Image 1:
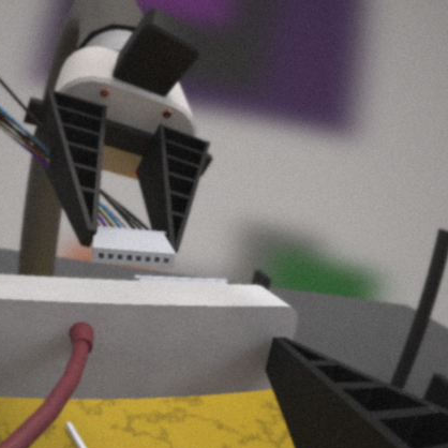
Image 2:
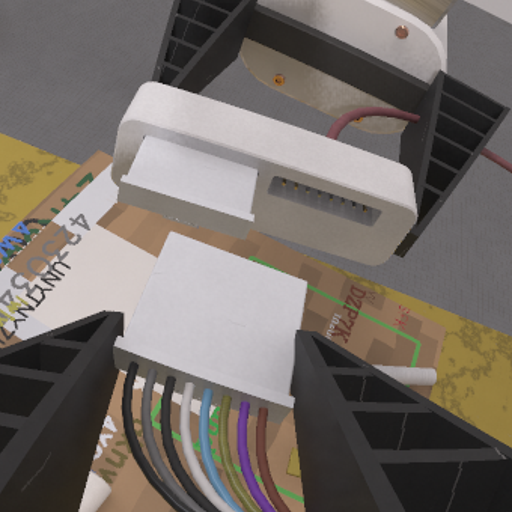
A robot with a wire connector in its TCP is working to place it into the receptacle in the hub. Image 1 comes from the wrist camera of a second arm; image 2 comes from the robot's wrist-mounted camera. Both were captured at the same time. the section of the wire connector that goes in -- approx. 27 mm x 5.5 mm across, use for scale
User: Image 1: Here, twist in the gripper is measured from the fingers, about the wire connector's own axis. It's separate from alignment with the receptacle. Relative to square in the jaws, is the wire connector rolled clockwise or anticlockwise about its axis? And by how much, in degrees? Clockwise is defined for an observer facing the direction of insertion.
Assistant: clockwise, 11°

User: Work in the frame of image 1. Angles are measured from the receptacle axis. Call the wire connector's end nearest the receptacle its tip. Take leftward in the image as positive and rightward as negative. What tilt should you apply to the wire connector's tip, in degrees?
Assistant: -6°
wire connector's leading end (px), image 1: (134, 258)
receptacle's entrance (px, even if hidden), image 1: (78, 304)
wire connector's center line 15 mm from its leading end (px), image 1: (130, 245)
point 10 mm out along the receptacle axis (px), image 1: (76, 290)
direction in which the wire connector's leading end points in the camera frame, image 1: [0.16, 0.31, -0.94]
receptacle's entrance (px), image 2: (325, 202)
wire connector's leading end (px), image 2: (235, 265)
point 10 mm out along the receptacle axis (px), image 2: (323, 232)
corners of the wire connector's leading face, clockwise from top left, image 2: (170, 229), (308, 280), (297, 298), (164, 249)
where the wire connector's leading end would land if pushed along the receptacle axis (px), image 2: (255, 163)
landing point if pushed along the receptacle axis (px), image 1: (155, 289)

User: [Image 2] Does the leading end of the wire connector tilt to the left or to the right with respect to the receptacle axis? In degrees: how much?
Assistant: right, 4°

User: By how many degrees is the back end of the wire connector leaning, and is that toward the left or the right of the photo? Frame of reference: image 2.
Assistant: 4°, toward the left.
